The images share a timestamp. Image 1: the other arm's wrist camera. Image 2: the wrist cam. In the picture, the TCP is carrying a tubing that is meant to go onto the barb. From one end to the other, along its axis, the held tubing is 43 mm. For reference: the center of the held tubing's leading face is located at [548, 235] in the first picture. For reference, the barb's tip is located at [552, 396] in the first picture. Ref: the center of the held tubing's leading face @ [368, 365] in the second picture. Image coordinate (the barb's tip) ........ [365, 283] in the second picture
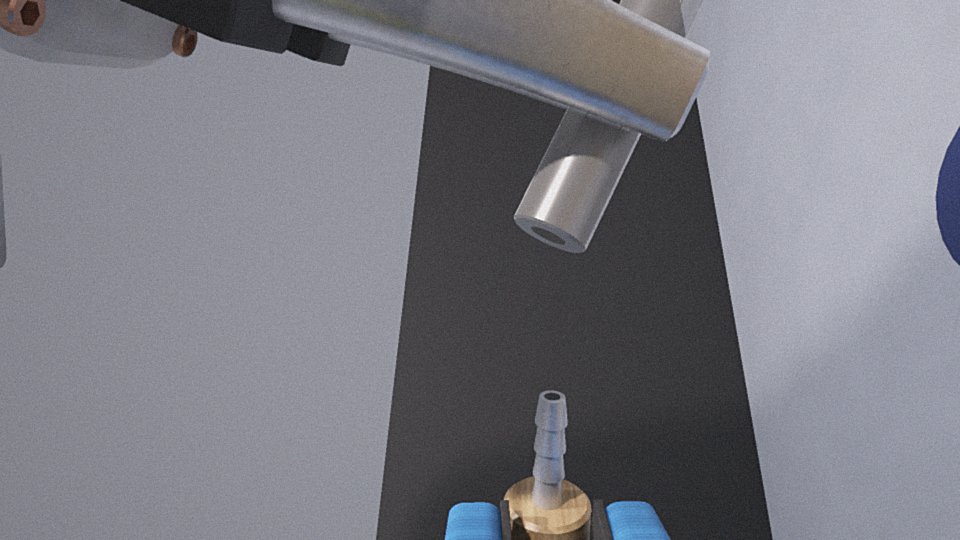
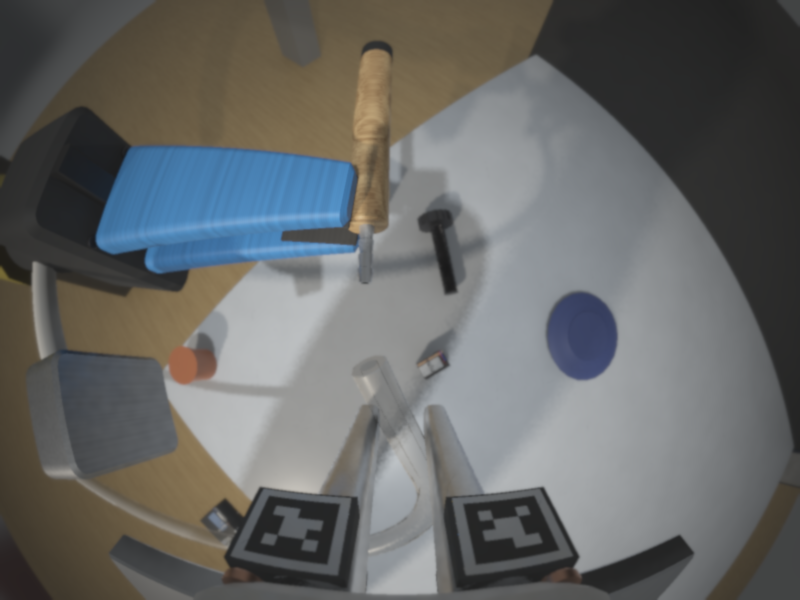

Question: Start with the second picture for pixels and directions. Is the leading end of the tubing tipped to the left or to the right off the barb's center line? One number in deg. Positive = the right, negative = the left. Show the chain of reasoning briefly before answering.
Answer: Leading end at [368, 365]
30 mm back along its center line: [410, 447]
If it were straight, that would be at [369, 478]
The difference has a component of 44.8 px to the right
At about 3.63 px/mm, that's 44.8 / 3.63 = 12.3 mm
Its tail end leans asin(12.3 / 30) = 24° that way, so its leading end points to the left
Answer: -24

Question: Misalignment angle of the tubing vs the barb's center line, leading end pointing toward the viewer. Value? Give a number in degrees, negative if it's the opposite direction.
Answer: 26

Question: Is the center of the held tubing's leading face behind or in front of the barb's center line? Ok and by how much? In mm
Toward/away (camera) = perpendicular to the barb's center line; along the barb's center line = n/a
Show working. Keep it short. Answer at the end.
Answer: The second picture: leading end at [368, 365], barb at [365, 283]
The first picture: leading end at [548, 235], barb at [552, 396]
Let g be the gap along the axis, d the offset away from the second picture's camera, and s the offset to the right in the second picture
s ≈ 1.2 mm
In the second picture it looks 20.5 mm out along the axis: 0.97 g + 0.23 d = 20.5
In the first picture it looks -1.4 mm across the axis (right is positive): 1.0 d - 0.03 s = -1.4
Solving: g = 21.5 mm, d = -1.4 mm
Answer: in front, 1.4 mm
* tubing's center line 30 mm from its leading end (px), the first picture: [647, 32]
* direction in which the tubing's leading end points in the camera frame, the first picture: [-0.44, 0.89, -0.12]
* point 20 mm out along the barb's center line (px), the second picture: [363, 359]
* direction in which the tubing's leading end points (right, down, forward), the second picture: [-0.37, -0.88, -0.30]
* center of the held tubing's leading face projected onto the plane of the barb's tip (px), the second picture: [369, 281]
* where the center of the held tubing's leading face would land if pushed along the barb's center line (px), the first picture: [541, 391]

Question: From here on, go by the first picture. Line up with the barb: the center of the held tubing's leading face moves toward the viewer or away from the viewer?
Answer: toward
